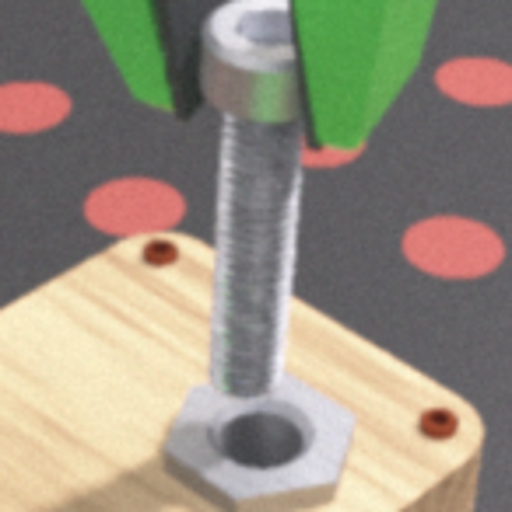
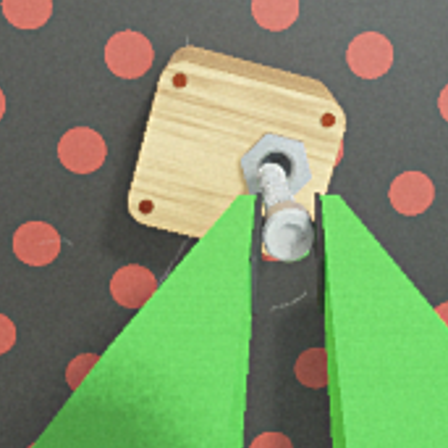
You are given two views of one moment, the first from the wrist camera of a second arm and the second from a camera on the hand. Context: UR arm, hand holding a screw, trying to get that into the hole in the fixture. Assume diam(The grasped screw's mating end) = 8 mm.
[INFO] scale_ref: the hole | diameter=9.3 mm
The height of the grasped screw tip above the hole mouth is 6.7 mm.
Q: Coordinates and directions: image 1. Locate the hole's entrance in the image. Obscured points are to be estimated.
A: (261, 432)

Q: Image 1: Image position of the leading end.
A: (244, 378)

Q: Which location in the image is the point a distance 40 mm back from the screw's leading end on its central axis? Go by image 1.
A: (268, 61)

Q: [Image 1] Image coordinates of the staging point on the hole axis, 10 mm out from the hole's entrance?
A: (263, 361)

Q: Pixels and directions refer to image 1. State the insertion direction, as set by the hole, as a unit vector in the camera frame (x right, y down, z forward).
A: [-0.04, 0.74, 0.67]

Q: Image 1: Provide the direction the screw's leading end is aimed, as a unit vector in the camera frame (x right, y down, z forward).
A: [-0.07, 0.71, 0.70]

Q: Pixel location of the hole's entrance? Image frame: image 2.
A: (276, 169)

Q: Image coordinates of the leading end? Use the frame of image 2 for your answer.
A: (270, 176)

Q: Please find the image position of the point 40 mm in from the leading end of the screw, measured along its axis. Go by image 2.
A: (288, 230)

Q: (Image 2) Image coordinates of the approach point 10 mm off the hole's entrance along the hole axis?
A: (278, 179)

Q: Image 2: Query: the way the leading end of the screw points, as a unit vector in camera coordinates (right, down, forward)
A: [-0.13, -0.18, 0.98]

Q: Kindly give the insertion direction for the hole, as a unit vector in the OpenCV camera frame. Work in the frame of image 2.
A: [-0.08, -0.16, 0.98]

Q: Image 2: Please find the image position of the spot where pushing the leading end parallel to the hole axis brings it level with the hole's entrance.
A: (269, 169)

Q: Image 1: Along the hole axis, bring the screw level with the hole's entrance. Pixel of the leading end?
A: (243, 426)

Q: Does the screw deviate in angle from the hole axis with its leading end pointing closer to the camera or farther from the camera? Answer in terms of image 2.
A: Closer

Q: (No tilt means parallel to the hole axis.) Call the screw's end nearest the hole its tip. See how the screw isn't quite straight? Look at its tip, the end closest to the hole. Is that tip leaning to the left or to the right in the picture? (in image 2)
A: Left

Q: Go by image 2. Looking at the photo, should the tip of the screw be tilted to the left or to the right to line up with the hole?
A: To the right.
